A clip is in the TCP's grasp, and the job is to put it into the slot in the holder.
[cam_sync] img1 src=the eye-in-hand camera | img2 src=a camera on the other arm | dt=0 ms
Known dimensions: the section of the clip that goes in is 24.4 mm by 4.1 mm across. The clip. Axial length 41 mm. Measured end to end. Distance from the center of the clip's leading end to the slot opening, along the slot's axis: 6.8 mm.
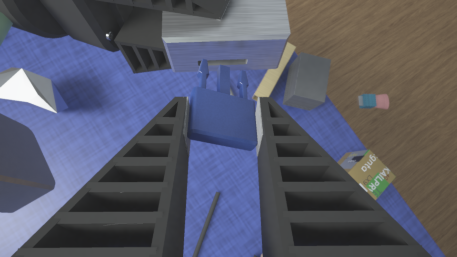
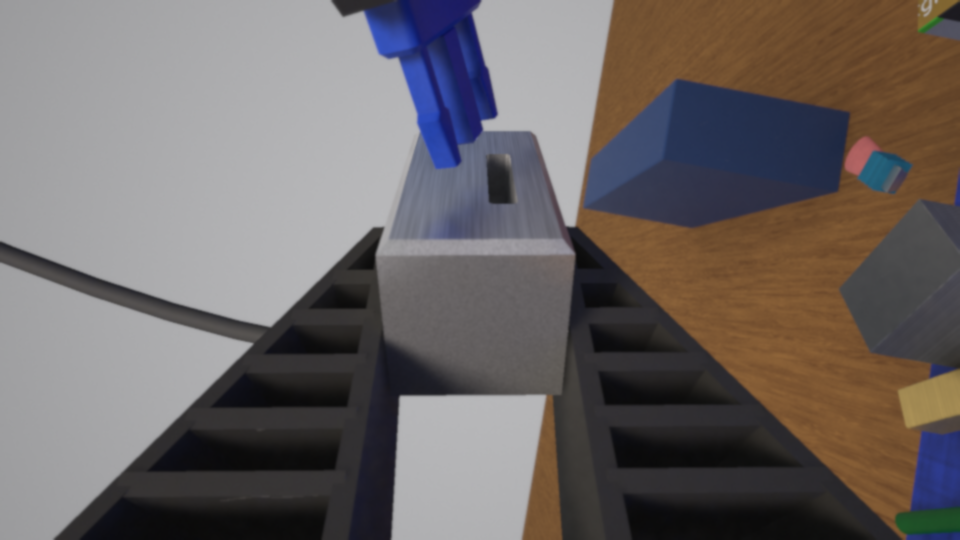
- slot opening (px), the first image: (222,62)
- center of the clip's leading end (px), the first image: (223,68)
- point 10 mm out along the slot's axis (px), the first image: (223,80)
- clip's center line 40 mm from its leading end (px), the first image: (223,139)
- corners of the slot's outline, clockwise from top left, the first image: (197,60), (247,59), (246,64), (198,65)
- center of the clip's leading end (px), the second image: (469,139)
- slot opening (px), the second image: (500,176)
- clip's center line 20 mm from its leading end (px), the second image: (434,19)
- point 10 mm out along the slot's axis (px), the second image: (501,120)
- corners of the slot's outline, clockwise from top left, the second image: (485,154), (509,153), (518,203), (488,203)
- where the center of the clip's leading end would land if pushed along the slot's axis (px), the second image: (469,176)
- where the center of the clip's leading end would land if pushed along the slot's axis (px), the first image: (222,56)
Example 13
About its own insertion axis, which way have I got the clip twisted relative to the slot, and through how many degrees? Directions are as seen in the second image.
Clockwise, through 21 degrees.
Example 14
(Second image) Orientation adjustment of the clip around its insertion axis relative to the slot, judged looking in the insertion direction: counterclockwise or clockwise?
counterclockwise
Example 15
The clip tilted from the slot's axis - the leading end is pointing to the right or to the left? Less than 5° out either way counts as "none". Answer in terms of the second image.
right
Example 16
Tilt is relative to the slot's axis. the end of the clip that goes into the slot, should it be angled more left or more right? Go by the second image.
left
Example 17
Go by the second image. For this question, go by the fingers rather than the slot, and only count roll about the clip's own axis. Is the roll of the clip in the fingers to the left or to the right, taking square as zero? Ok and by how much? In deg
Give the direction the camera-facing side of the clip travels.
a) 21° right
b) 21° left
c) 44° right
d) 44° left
b
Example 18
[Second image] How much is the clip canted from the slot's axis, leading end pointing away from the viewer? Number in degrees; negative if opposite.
3
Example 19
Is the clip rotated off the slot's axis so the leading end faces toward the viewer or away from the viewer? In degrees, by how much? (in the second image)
away, 3°
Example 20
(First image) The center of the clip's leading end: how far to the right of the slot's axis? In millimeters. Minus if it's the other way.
0.2
